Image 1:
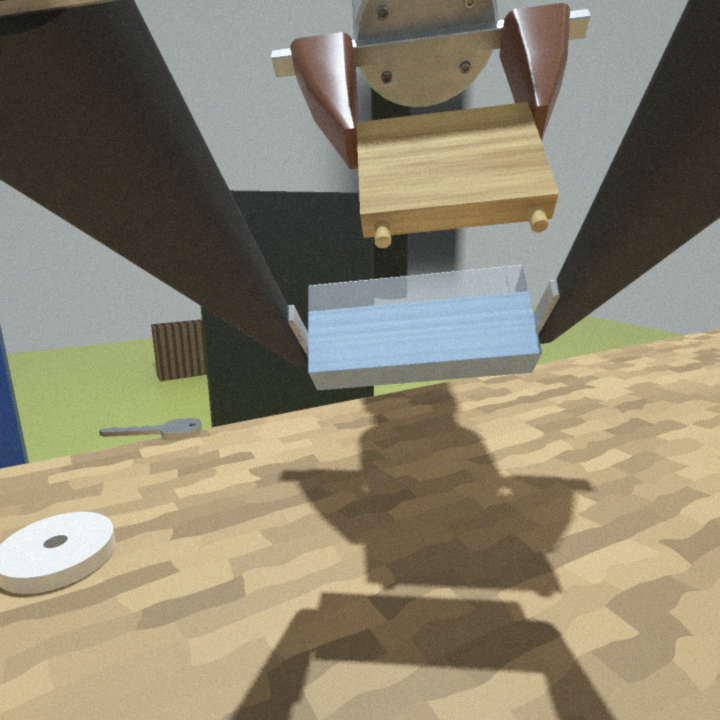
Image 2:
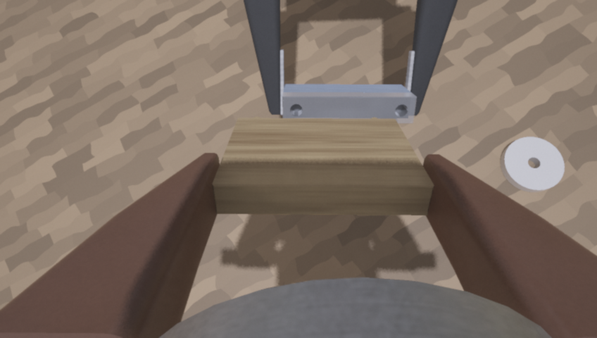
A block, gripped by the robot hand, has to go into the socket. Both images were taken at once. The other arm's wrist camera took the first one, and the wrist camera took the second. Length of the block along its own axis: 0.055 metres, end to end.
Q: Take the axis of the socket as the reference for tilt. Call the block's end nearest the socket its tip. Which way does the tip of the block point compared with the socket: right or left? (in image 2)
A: Right

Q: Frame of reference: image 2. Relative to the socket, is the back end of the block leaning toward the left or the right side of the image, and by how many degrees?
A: Toward the left side, 2 degrees

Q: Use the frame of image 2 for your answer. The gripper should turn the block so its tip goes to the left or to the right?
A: So the tip goes to the left.

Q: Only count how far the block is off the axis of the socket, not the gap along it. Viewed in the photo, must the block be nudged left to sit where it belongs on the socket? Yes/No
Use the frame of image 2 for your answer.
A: No

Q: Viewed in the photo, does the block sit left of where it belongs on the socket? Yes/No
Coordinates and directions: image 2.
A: Yes

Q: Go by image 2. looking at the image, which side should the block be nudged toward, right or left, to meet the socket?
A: right

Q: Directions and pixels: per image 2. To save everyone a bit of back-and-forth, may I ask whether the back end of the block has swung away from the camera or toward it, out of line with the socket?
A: Away

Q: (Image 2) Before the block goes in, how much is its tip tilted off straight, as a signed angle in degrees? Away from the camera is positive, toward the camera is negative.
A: -5°

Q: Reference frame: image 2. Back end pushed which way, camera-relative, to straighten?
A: Toward the camera.
